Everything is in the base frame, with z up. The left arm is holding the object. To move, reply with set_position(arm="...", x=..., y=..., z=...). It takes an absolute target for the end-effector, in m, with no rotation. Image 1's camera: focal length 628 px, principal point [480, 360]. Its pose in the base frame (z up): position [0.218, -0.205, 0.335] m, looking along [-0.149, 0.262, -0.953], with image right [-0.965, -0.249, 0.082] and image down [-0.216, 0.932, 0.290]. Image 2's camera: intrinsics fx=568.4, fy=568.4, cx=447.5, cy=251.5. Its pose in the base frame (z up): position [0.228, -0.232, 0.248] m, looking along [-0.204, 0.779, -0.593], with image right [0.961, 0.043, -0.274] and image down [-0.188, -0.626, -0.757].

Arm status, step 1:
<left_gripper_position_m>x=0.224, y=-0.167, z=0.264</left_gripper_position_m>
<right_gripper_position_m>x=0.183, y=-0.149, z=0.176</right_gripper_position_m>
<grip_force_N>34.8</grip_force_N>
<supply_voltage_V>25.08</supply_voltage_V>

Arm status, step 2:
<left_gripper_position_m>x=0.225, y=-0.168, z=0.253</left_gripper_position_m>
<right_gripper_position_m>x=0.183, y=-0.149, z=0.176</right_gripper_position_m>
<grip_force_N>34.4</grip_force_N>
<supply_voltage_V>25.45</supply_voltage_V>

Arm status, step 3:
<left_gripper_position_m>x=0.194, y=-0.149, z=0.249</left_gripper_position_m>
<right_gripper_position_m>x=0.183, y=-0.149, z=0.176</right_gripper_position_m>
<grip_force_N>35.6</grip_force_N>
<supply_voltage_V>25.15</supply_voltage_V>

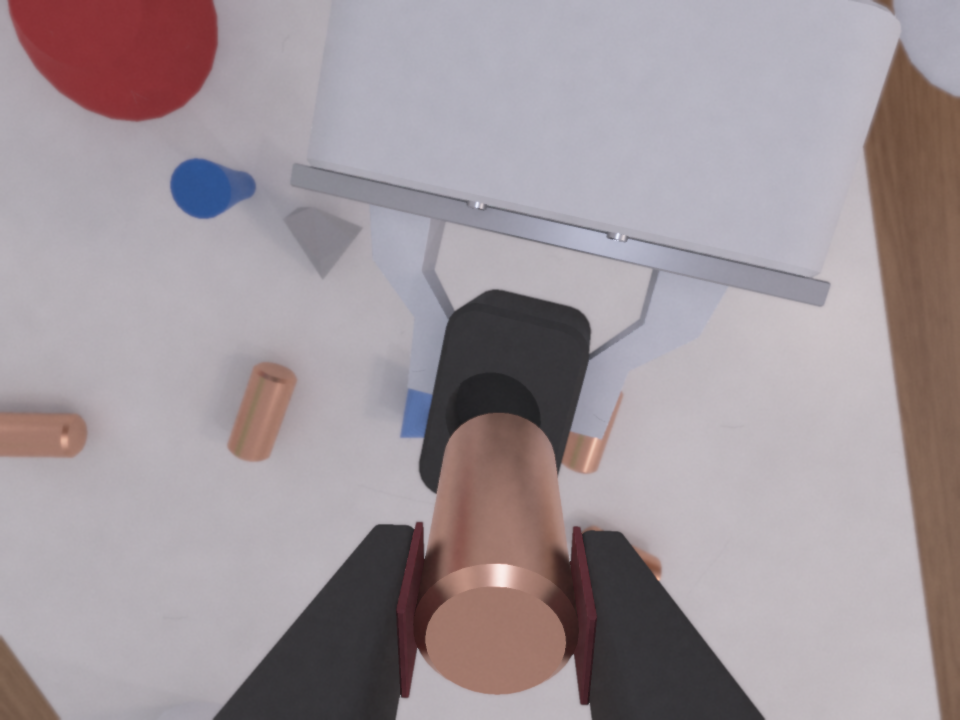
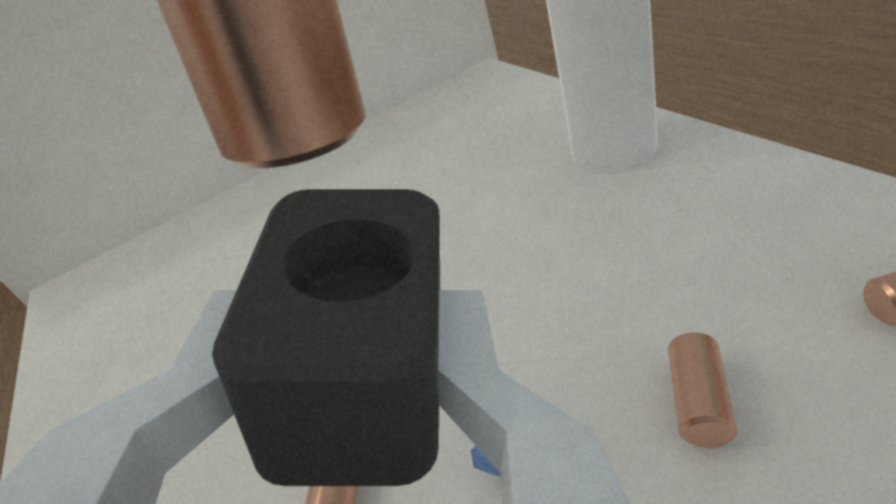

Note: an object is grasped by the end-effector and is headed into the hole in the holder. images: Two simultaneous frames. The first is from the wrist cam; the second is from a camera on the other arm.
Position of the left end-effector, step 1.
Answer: x=0.224, y=-0.167, z=0.264
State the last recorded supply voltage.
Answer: 25.15 V
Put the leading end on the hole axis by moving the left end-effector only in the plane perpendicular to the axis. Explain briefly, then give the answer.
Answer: Now at x=0.194, y=-0.149, z=0.249
Move by x=0.005, y=0.001, z=-0.001
x: 0.194 + 0.005 = 0.199
y: -0.149 + 0.001 = -0.148
z: 0.249 - 0.001 = 0.248
Answer: set_position(arm="left", x=0.199, y=-0.148, z=0.248)
